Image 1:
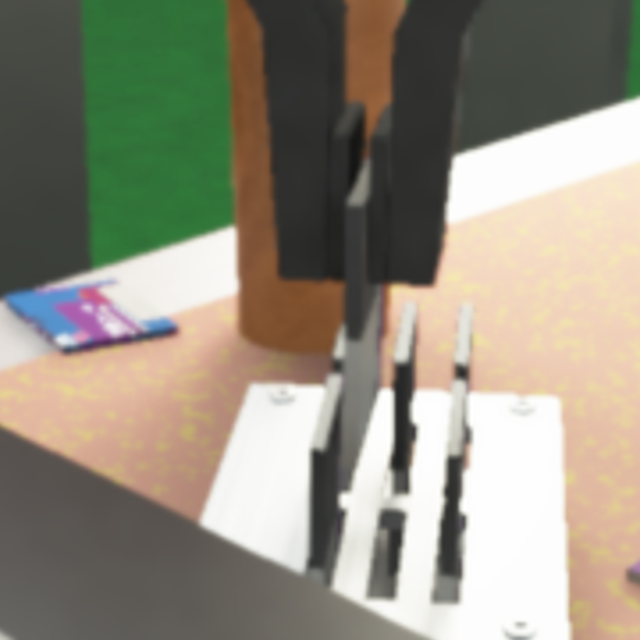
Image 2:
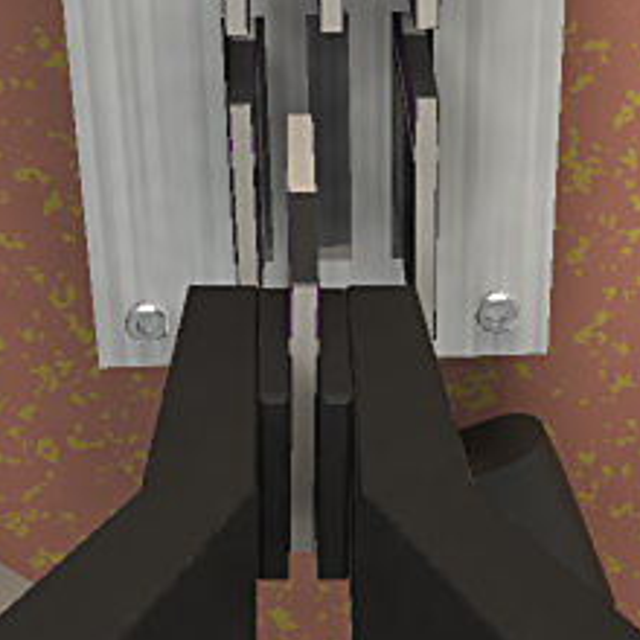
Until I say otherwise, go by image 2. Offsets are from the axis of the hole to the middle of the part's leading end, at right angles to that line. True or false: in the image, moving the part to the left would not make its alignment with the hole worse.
False
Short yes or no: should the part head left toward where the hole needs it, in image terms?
No
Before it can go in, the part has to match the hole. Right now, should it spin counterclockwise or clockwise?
counterclockwise
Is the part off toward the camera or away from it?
away
